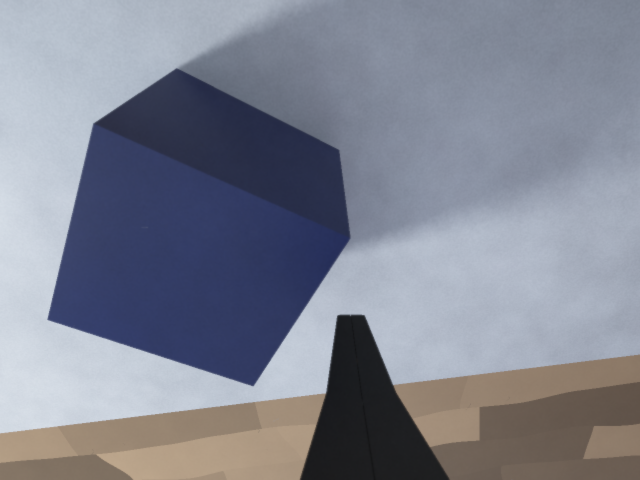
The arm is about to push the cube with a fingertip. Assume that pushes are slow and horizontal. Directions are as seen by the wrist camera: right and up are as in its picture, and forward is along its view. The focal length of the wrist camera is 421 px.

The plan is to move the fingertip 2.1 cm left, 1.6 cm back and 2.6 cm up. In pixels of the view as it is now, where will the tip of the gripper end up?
(273, 232)

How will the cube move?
It slides, and turns counterclockwise by about 25° (seen from above).

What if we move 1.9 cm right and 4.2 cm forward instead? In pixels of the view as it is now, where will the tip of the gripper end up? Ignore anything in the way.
(391, 300)

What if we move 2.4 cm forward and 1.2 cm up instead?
(345, 274)

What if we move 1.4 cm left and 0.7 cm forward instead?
(304, 315)

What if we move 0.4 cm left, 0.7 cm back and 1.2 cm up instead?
(339, 283)
